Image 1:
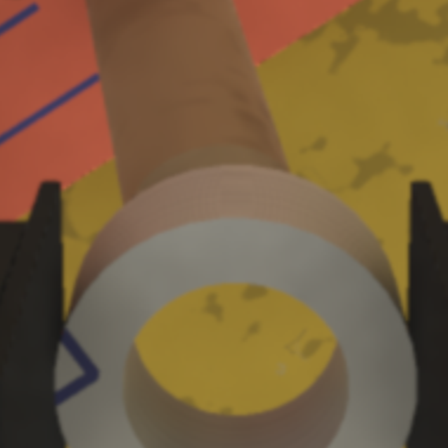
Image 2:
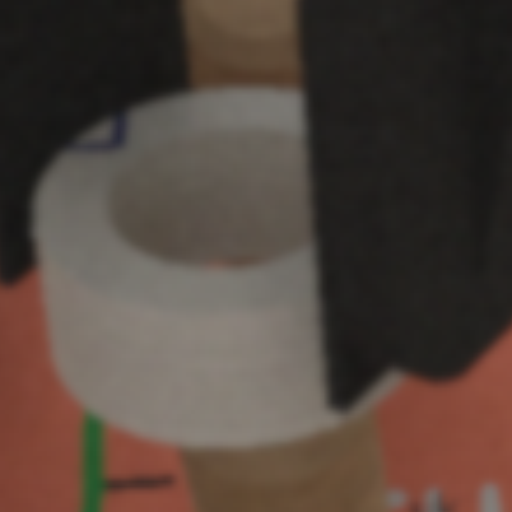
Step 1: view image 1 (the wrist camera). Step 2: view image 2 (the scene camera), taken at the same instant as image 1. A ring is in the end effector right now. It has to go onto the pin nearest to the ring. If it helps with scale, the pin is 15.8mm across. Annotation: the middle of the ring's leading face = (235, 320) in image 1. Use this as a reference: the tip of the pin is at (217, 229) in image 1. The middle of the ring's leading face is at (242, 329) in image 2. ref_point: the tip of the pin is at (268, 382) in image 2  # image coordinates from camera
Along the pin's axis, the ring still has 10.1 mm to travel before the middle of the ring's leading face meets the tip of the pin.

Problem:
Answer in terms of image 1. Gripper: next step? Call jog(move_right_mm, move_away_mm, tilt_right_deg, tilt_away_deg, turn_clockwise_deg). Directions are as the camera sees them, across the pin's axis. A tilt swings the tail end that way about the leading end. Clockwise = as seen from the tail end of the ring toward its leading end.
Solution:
jog(0.4, -1.6, 6, 19, 0)
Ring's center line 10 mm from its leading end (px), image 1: (235, 374)
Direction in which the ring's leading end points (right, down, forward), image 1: [0.00, -0.23, 0.97]
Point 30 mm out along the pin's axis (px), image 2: (226, 161)
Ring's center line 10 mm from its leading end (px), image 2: (231, 221)
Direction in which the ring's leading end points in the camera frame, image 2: [0.00, 0.82, 0.57]
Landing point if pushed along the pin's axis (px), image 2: (256, 398)
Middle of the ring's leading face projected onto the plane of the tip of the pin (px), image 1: (216, 244)
